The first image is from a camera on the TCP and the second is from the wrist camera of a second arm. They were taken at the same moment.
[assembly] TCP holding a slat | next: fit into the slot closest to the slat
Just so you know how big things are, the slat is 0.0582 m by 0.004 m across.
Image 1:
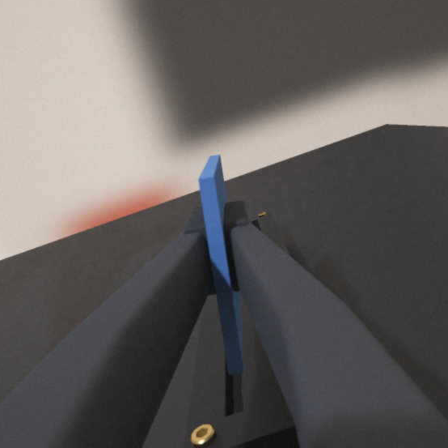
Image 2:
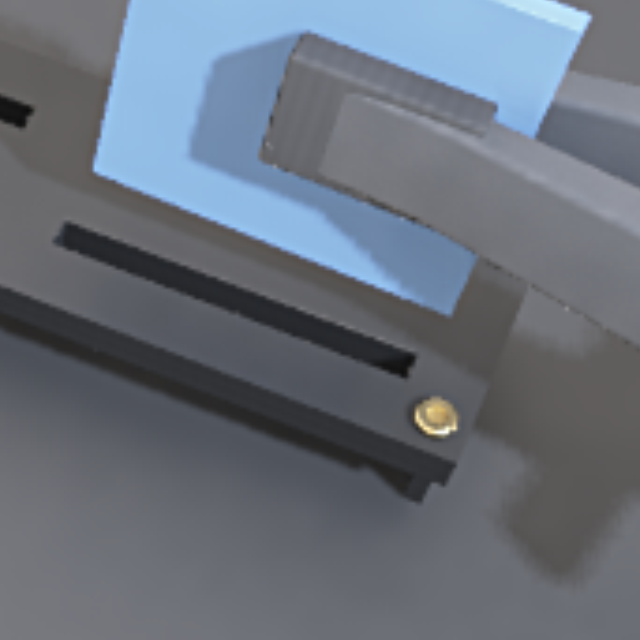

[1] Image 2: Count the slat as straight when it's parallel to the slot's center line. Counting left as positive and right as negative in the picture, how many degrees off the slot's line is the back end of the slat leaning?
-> -3°

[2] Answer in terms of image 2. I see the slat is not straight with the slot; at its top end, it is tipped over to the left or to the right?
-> It is tipped to the right.

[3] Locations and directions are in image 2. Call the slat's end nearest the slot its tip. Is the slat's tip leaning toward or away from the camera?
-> It's leaning toward the camera.

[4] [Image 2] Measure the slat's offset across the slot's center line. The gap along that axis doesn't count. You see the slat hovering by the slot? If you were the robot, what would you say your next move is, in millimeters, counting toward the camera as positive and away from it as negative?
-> +5 mm

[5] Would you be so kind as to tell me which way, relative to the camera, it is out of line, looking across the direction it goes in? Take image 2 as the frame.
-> Away from the camera

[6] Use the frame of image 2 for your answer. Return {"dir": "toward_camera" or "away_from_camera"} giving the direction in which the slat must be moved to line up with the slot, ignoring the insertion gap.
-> {"dir": "toward_camera"}

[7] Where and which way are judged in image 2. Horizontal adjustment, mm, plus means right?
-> -4 mm
